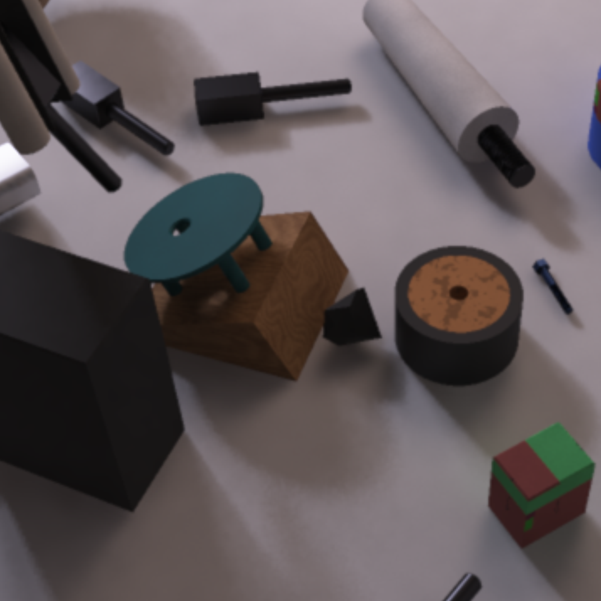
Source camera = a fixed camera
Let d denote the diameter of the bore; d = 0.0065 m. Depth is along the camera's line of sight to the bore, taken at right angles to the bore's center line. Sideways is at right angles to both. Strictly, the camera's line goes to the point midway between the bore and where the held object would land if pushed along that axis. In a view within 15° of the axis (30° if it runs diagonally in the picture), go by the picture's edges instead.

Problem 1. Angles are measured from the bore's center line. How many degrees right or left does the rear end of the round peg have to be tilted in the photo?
9° right.
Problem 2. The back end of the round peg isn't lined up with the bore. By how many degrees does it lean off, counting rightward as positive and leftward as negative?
-9°
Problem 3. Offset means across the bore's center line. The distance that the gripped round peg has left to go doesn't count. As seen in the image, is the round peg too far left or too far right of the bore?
Too far left
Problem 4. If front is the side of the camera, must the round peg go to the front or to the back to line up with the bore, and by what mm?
To the back, 3 mm.
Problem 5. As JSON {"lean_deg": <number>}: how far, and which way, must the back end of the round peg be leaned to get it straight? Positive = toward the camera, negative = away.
{"lean_deg": 7}
